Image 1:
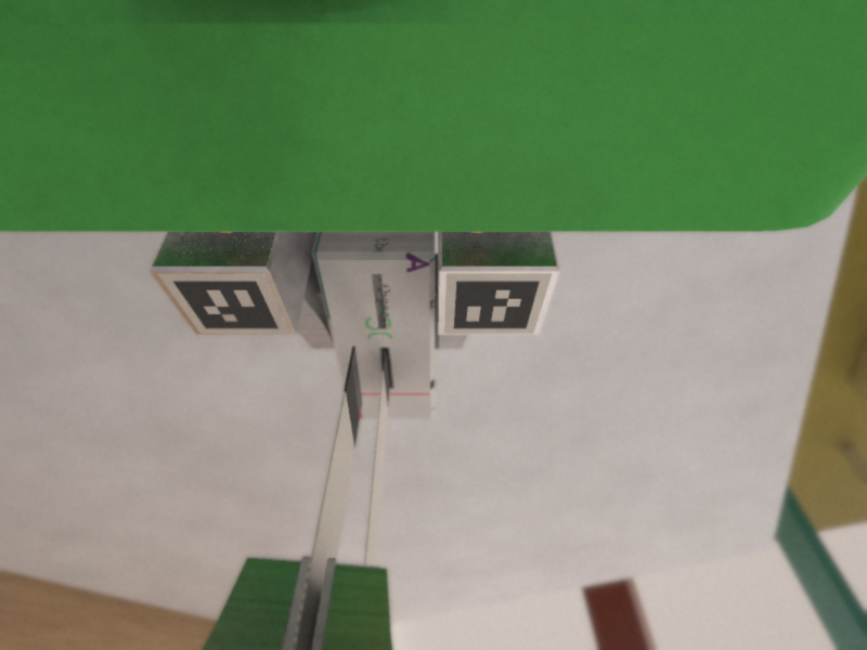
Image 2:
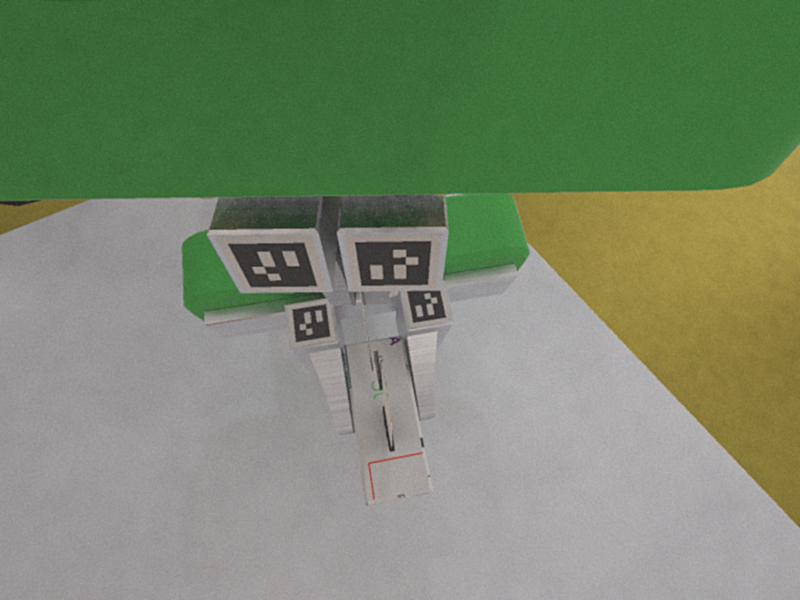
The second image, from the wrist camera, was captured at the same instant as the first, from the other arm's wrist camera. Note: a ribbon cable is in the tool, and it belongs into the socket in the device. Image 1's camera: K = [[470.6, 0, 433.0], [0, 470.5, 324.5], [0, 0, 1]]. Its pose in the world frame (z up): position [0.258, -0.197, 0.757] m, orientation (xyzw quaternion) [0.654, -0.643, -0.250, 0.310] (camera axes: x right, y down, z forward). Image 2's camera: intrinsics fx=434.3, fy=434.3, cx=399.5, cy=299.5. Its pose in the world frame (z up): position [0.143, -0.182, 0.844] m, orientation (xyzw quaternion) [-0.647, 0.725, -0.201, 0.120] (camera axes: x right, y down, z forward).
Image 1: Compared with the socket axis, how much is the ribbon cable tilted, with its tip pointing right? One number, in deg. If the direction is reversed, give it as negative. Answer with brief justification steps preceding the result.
Tip at (357, 375)
30 mm back along its center line: (327, 548)
If it were straight, that would be at (332, 559)
The difference has a component of 6.1 px left
At about 7.92 px/mm, that's 6.1 / 7.92 = 0.8 mm
Its tail end leans asin(0.8 / 30) = 2° that way, so its tip points right
Answer: 2

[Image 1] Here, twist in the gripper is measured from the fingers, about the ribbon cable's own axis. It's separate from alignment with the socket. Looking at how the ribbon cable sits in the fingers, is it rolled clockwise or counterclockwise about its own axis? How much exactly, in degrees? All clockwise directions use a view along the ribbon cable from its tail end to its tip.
counterclockwise, 9°

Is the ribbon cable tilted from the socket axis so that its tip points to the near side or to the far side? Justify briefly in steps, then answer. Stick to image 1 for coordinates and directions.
Tip at (357, 375)
30 mm back along its center line: (327, 548)
If it were straight, that would be at (332, 559)
The difference has a component of 8.9 px to the near side
At about 2.56 px/mm, that's 8.9 / 2.56 = 3.5 mm
Its tail end leans asin(3.5 / 30) = 7° that way, so its tip points to the far side
Answer: far side

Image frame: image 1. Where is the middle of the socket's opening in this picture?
(379, 304)

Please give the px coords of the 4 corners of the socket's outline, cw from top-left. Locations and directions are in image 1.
(371, 275), (380, 275), (386, 329), (378, 329)

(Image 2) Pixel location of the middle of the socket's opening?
(378, 369)

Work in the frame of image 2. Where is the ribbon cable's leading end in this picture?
(369, 351)

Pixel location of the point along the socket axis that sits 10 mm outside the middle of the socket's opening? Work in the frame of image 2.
(377, 361)

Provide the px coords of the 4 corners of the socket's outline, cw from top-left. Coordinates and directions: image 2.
(372, 350), (377, 350), (384, 389), (379, 390)

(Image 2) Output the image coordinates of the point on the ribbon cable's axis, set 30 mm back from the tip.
(362, 303)

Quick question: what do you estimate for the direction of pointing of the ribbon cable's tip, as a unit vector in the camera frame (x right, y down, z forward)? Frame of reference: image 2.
[0.01, 0.54, 0.84]

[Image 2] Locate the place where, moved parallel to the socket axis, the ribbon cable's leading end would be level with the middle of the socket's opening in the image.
(372, 368)

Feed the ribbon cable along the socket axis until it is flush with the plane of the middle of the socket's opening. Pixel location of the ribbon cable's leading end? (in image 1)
(368, 300)

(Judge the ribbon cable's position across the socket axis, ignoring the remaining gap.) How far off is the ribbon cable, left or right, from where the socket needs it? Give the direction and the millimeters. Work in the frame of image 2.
2.2 mm left

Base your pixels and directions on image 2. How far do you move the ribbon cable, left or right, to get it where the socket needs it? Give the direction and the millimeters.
2.2 mm right

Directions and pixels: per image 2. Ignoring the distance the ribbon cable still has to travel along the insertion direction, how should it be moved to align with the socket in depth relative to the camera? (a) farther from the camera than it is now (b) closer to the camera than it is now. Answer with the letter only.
b

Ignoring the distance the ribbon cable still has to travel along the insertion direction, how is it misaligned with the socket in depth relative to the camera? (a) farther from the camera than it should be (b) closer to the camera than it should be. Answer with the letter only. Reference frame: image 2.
a
